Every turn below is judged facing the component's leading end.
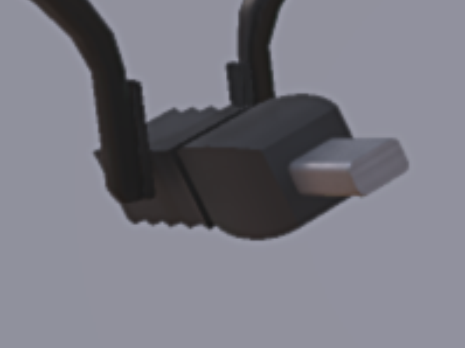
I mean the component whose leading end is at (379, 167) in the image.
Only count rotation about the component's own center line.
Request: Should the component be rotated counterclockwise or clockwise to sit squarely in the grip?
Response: Clockwise
